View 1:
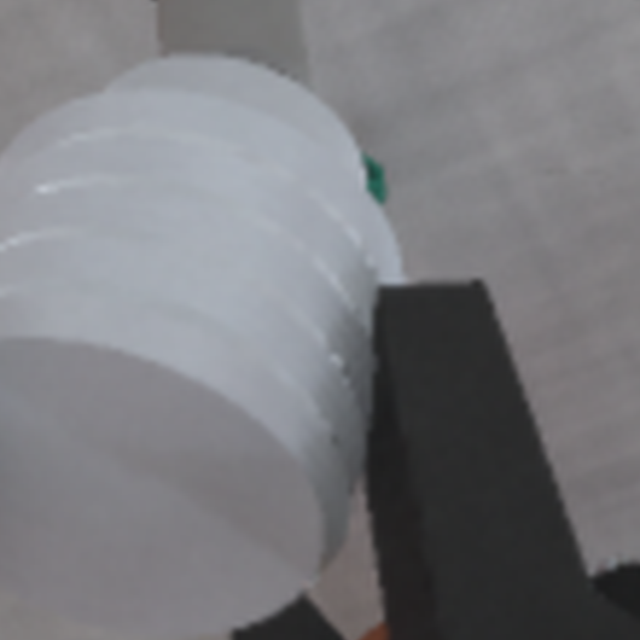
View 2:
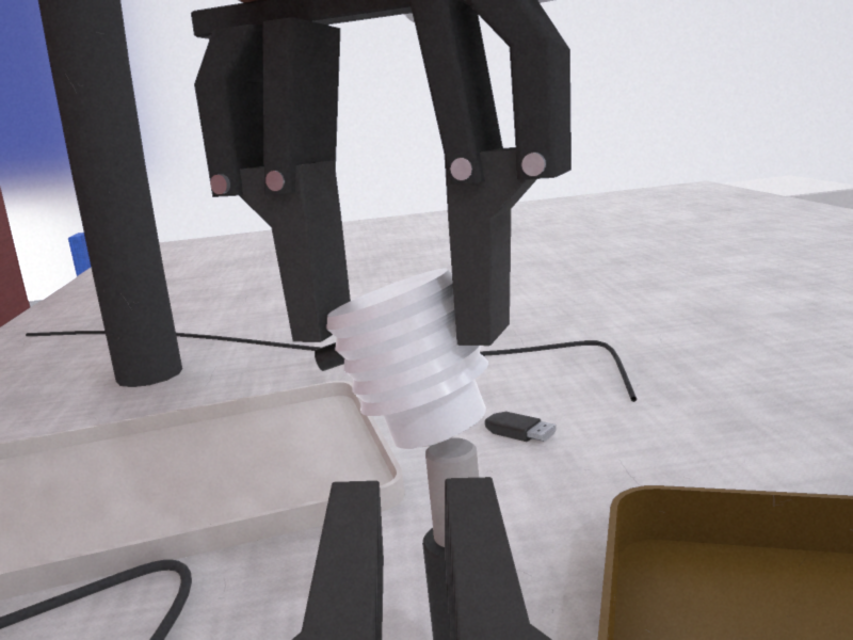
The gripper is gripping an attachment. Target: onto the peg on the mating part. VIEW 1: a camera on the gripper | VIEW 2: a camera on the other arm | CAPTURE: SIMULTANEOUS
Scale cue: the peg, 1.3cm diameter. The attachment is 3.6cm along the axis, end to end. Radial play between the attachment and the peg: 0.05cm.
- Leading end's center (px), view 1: (222, 172)
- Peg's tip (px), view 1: (239, 113)
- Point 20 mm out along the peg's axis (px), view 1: (257, 279)
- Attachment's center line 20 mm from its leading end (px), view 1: (160, 340)
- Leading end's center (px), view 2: (440, 426)
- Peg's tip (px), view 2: (450, 447)
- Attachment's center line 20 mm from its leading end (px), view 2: (411, 352)
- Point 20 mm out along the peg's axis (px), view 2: (443, 373)
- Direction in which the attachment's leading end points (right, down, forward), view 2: [0.36, 0.92, 0.15]
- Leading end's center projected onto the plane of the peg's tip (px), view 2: (442, 449)
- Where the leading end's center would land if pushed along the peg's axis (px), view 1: (218, 123)
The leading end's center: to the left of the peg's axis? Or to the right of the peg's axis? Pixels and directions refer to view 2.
Left
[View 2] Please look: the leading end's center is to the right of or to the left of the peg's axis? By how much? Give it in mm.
2 mm left
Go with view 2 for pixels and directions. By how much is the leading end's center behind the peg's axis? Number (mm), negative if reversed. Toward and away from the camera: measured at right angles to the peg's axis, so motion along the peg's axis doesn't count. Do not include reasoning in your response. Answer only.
0
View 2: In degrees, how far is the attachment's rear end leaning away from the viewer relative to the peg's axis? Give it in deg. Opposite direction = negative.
7
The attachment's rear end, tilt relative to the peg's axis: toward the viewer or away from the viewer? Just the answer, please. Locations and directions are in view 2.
Away
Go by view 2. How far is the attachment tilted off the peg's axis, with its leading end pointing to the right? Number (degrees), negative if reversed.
15
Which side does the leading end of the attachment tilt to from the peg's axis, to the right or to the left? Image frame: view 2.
Right
